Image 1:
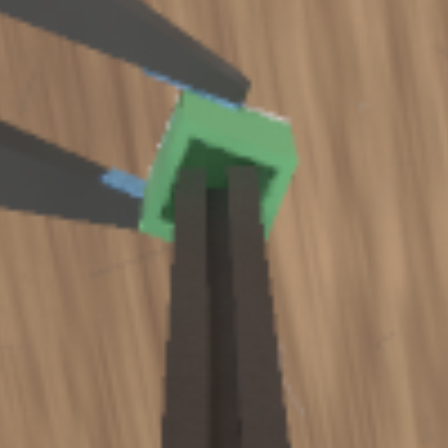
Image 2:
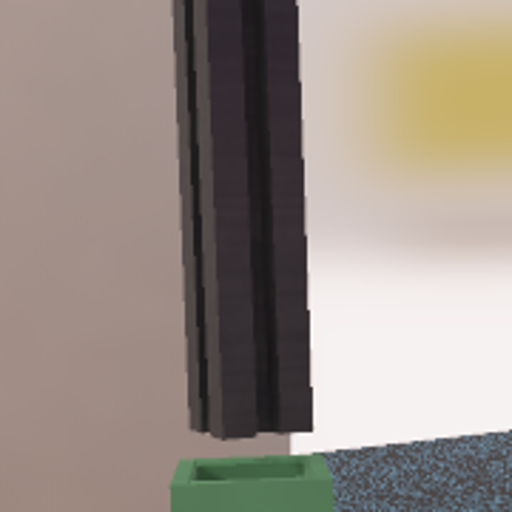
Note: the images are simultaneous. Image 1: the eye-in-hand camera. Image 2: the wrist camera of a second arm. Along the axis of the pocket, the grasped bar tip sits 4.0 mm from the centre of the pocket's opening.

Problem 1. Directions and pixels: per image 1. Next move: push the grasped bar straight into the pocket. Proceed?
Not yet. Turn the grasped bar 22.5° clockwise, as seen from its back end. Then push it straight in.
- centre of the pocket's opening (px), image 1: (218, 196)
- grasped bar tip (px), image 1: (217, 205)
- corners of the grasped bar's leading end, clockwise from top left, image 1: (177, 168), (256, 165), (258, 241), (179, 243)
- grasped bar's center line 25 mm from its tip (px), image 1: (219, 265)
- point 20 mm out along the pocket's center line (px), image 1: (219, 241)
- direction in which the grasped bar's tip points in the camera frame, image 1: [0.01, -0.21, 0.98]
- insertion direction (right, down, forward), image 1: [0.01, -0.21, 0.98]
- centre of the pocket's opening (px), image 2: (250, 468)
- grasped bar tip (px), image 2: (250, 430)
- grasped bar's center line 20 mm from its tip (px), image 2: (242, 240)
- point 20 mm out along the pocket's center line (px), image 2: (243, 278)
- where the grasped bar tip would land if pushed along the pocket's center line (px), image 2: (251, 468)
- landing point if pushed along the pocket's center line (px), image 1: (217, 196)
